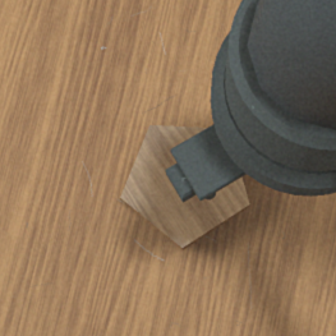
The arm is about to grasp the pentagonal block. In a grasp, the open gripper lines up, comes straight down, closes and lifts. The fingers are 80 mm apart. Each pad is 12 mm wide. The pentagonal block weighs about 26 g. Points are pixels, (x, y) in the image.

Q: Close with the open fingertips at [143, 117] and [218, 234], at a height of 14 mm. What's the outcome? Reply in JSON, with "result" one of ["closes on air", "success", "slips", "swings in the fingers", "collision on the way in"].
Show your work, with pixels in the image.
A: Way in: clear.
Between the pads: nothing. They close 2 mm short of it.
Answer: {"result": "closes on air"}
